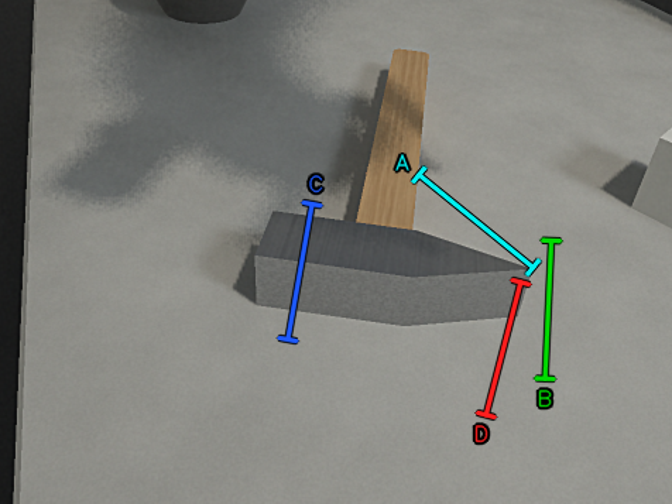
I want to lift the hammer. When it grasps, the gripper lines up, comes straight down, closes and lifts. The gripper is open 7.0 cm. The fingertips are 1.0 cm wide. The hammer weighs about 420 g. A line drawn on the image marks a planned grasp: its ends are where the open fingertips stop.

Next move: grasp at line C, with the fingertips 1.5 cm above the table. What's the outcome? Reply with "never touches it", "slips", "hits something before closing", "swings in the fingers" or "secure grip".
secure grip
